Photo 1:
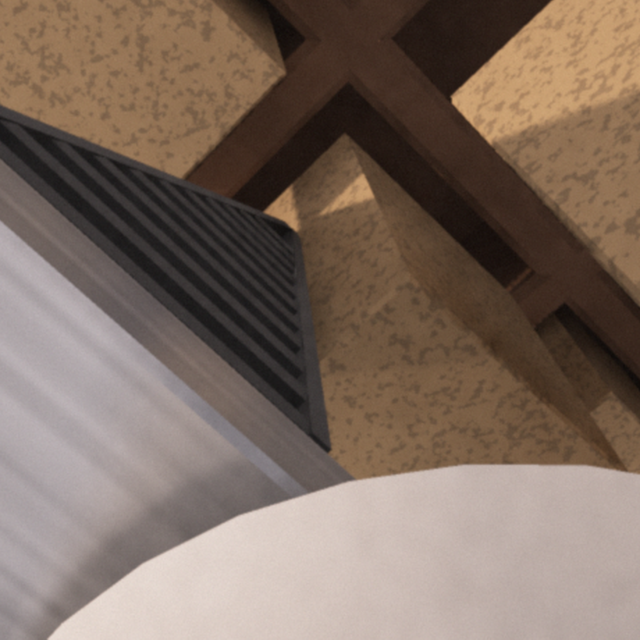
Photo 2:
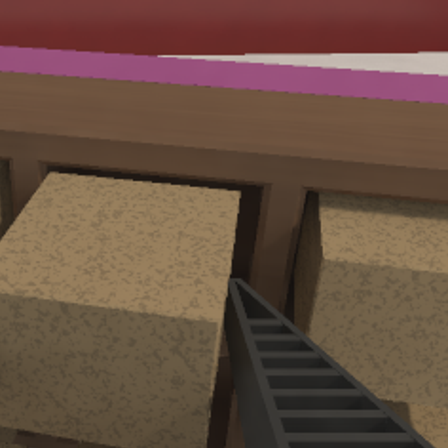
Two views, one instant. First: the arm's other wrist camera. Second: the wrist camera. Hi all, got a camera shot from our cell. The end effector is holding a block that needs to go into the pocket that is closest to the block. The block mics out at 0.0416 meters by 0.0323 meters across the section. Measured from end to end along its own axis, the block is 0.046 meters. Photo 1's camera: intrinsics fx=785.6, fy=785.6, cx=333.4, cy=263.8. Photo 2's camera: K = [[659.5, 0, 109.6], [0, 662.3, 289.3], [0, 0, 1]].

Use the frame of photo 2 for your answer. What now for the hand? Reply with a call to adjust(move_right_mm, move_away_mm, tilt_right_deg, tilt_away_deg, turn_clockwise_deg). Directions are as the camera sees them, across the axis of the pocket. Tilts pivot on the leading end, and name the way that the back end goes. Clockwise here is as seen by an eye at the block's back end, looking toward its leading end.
adjust(2.1, 1.9, 0, 0, 0)
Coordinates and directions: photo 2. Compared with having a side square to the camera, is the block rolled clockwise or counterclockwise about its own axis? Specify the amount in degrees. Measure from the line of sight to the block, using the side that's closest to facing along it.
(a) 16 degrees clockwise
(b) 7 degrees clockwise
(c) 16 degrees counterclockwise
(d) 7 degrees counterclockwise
c
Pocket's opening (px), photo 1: x=364, y=267
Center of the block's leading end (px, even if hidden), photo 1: x=360, y=283
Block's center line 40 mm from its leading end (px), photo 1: x=412, y=441
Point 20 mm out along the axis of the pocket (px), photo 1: x=386, y=332
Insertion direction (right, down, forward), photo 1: [-0.13, -0.45, 0.88]
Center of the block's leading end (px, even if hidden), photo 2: x=140, y=245
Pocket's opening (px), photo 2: x=147, y=254
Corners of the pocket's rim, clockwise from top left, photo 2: x=44, y=167, x=263, y=189, x=242, y=335, x=52, y=308
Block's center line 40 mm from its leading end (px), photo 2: x=99, y=356
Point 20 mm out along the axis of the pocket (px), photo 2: x=130, y=304
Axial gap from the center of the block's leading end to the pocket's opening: 0.0 cm
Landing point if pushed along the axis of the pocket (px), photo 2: x=141, y=245
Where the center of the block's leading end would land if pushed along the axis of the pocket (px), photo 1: x=360, y=282
